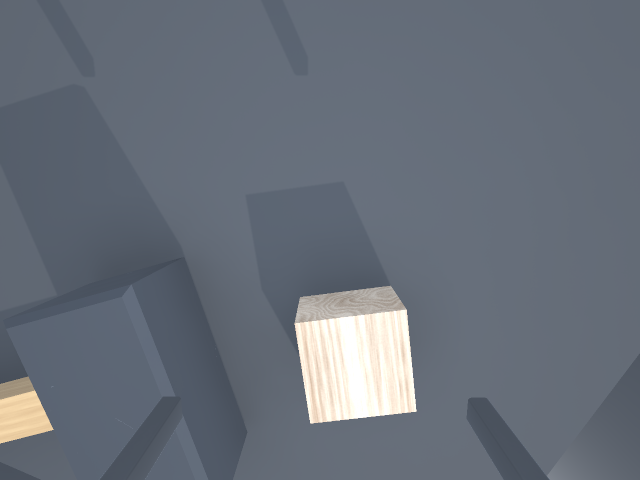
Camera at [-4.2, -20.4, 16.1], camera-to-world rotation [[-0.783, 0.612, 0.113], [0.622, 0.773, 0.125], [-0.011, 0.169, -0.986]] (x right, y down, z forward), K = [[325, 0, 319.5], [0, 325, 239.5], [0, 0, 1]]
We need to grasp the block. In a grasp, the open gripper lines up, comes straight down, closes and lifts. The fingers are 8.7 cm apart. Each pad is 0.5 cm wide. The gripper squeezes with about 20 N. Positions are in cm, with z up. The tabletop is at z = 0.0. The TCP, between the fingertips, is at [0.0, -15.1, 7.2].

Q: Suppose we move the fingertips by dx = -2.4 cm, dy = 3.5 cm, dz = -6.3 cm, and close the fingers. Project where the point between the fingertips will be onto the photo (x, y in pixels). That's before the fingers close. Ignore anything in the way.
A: [404, 344]

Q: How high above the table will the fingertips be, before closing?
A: 0.9 cm

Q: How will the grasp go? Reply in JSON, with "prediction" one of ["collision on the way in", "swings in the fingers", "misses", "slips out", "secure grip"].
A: {"prediction": "collision on the way in"}
